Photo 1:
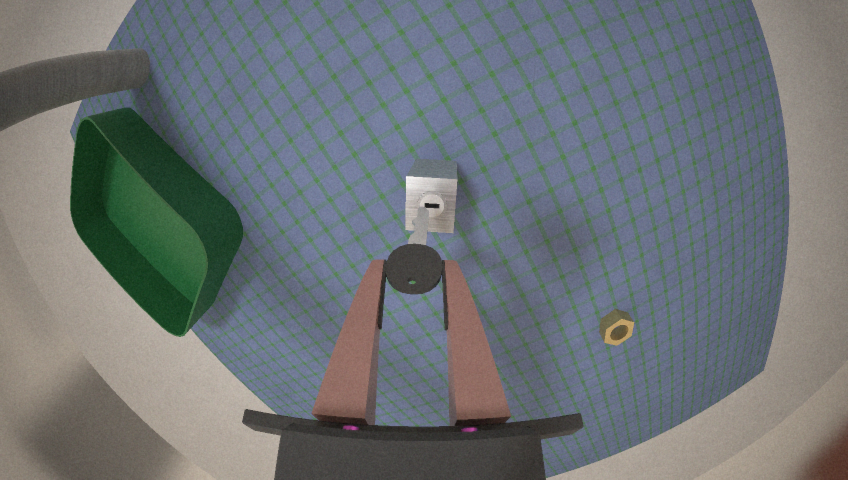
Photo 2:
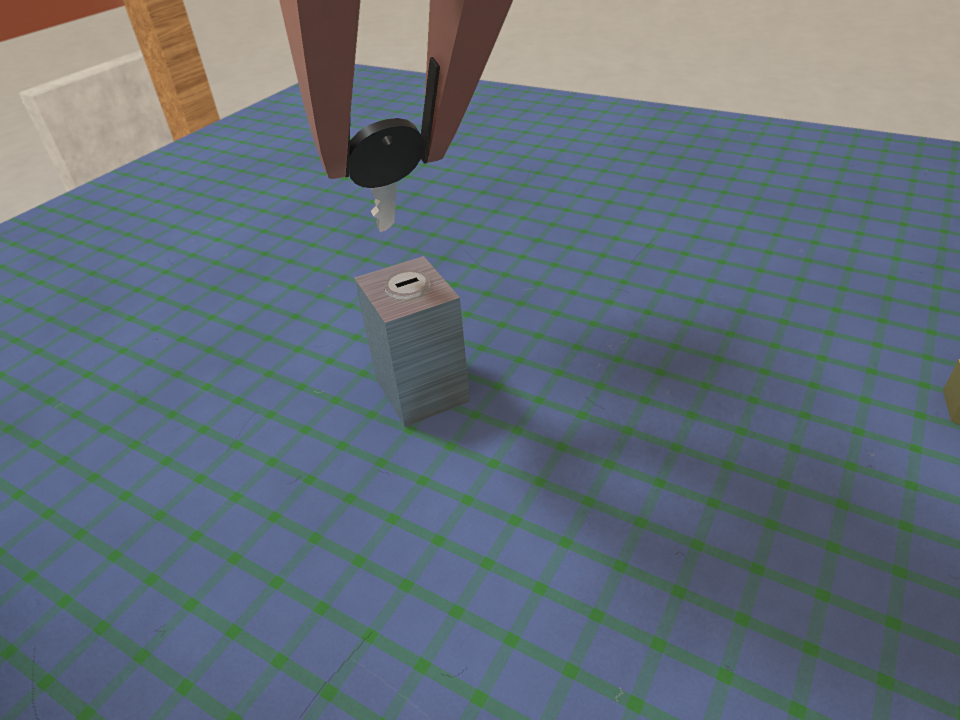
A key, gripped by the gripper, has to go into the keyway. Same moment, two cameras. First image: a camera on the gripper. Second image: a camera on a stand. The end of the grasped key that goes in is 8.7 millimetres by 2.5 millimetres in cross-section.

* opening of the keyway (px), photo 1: [432, 205]
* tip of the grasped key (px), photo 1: [421, 208]
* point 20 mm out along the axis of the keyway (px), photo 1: [429, 217]
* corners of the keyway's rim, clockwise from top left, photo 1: [424, 202], [439, 203], [439, 208], [424, 207]
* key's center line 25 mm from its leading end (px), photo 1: [417, 244]
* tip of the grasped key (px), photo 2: [382, 228]
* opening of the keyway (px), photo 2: [407, 282]
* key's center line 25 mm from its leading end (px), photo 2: [383, 183]
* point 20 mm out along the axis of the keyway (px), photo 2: [400, 237]
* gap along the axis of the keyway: 22.3 mm
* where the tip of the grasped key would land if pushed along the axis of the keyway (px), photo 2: [390, 278]
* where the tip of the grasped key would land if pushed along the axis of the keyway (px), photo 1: [425, 195]
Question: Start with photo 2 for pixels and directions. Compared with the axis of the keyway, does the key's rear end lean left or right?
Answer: right
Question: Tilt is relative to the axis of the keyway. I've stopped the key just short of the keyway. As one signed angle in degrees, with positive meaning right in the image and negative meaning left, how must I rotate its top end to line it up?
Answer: -7°
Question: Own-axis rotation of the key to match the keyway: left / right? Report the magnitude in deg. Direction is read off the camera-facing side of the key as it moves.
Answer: 1° left
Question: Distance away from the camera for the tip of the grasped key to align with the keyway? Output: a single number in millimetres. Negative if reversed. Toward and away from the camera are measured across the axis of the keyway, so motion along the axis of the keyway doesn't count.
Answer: -4.6
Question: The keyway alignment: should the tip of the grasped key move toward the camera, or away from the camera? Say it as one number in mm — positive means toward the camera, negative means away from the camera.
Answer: 4.6
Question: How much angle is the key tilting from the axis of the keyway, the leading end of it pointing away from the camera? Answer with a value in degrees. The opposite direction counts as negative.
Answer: 25
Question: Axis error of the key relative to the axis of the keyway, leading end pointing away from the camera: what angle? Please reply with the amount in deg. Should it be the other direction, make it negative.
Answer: 25
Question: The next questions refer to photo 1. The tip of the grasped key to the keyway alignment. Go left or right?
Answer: right
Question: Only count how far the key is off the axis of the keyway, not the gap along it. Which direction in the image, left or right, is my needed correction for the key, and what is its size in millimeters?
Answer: Right, 5.5 mm
